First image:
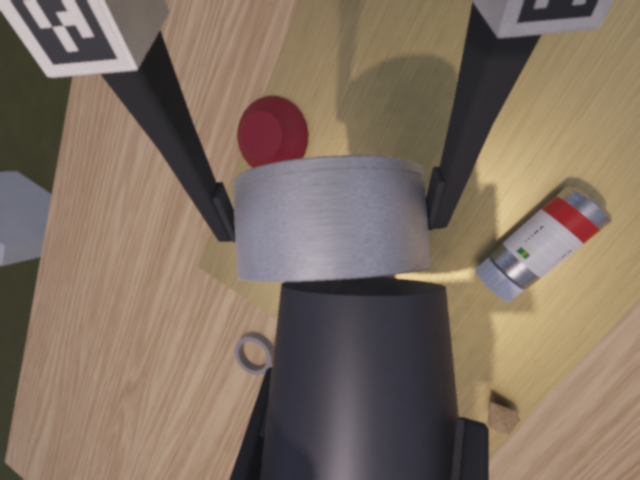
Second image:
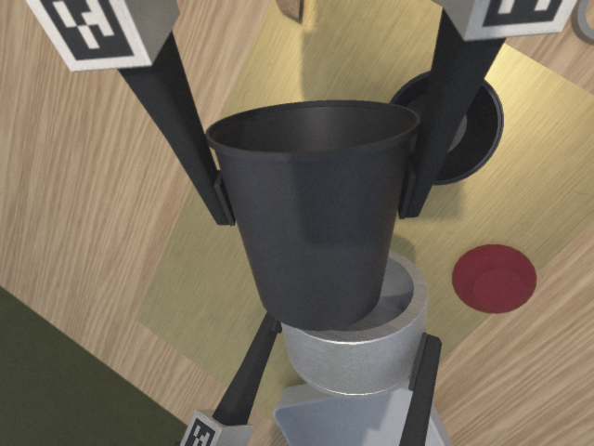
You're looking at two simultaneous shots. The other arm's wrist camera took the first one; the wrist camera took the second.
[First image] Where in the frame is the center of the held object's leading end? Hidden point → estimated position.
(361, 284)
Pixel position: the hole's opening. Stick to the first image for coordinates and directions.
(333, 272)
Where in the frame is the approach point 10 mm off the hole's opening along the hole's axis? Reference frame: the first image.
(334, 302)
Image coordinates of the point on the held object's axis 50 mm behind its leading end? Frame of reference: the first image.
(360, 445)
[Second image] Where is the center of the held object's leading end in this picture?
(319, 284)
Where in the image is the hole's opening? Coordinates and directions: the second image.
(348, 283)
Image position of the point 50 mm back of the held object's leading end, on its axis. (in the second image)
(313, 170)
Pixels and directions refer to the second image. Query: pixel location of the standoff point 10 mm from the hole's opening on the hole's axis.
(346, 264)
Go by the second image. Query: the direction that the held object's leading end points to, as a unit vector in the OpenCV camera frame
[0.07, 0.87, 0.49]
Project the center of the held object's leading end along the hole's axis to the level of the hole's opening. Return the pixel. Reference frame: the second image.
(320, 291)
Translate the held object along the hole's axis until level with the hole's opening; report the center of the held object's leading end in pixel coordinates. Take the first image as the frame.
(360, 272)
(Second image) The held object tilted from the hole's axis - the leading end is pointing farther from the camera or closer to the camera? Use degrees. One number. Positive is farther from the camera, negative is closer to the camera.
1
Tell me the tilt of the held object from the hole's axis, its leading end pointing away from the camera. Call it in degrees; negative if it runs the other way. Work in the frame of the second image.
1
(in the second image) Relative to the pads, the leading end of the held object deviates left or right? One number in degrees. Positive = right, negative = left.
0
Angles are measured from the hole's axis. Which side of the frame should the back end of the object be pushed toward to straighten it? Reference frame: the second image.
Left
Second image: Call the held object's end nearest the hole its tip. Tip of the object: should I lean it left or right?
Right.
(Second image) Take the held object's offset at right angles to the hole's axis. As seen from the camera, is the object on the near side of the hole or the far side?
near
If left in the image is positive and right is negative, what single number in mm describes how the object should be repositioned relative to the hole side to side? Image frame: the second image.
-12.2 mm
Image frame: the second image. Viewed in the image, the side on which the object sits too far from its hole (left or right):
Left
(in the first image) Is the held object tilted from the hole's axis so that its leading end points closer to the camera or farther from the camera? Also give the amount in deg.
Closer, 1°
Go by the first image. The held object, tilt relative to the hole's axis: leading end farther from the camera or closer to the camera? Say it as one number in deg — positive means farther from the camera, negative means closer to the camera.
-1
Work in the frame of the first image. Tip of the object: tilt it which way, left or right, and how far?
4° to the left
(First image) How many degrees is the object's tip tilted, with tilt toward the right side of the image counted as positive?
4°
